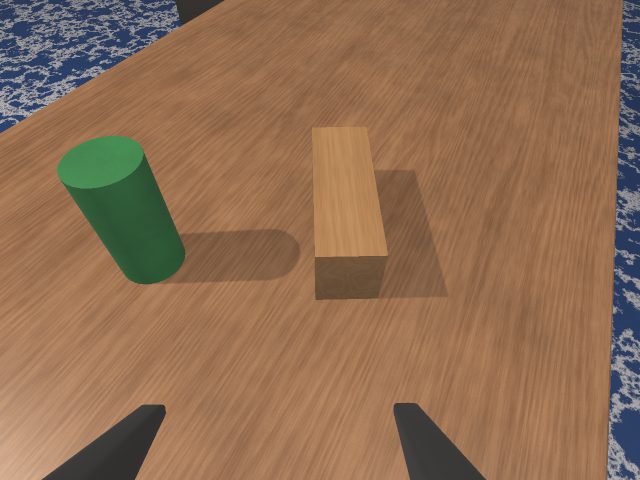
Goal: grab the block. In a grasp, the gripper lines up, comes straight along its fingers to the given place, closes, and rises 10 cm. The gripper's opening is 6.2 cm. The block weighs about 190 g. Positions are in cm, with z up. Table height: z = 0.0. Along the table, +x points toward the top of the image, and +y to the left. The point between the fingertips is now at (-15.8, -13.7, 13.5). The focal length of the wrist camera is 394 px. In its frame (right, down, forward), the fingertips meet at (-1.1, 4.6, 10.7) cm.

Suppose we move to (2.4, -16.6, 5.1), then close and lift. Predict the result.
It's held firmly, and lifts cleanly.

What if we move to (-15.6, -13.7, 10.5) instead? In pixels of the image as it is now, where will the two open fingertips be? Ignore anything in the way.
(193, 430) and (379, 429)

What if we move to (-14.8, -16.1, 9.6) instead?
(268, 412) and (438, 411)

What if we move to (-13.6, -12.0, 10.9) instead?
(153, 368) and (327, 367)

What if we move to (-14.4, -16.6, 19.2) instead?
(246, 234) and (585, 234)
